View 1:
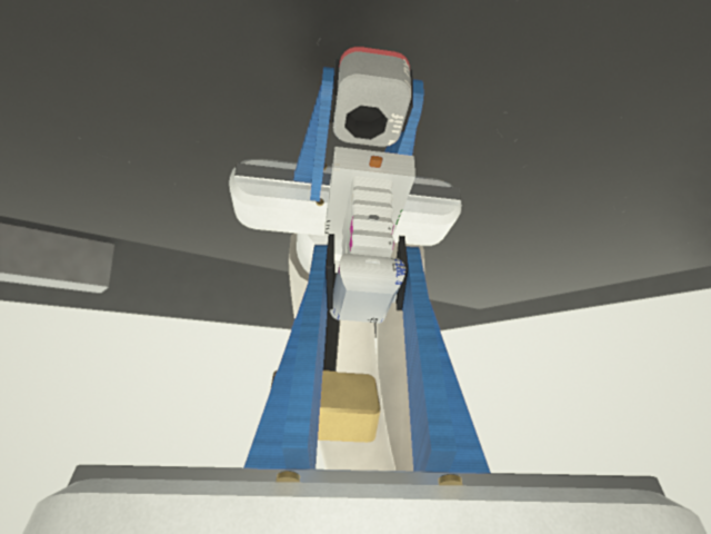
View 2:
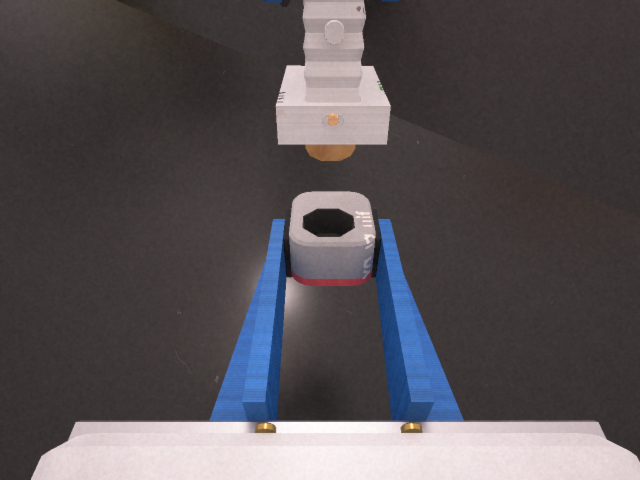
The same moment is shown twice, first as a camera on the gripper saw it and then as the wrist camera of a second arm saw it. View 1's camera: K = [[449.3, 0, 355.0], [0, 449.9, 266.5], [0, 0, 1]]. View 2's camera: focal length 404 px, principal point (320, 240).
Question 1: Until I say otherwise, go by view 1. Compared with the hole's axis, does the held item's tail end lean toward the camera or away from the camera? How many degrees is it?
0°

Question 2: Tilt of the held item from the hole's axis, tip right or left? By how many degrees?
0°

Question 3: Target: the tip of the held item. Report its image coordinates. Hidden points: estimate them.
(365, 168)

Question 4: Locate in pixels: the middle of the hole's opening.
(365, 123)

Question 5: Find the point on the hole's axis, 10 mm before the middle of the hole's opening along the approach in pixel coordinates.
(365, 139)

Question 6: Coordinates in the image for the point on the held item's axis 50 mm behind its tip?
(364, 273)

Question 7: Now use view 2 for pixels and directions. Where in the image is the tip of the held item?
(330, 152)

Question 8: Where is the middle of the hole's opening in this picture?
(328, 221)

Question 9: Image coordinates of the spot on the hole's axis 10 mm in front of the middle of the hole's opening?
(328, 197)

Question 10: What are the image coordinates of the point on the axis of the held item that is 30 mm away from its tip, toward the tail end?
(331, 51)

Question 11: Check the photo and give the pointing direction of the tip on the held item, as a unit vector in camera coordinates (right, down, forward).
[0.00, 0.81, 0.59]

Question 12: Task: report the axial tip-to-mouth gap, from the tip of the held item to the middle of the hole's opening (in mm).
27 mm

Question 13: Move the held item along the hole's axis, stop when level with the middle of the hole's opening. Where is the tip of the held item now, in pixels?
(329, 221)

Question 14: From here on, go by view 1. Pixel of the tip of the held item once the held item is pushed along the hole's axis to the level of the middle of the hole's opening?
(366, 123)
